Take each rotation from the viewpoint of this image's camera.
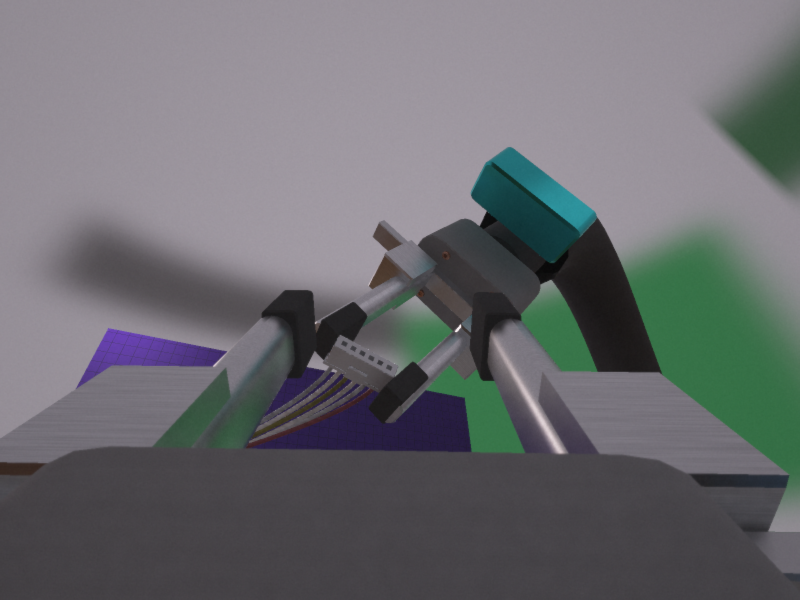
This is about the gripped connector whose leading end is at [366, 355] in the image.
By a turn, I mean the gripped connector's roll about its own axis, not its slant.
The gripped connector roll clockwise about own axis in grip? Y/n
no
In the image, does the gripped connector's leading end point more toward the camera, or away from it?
toward
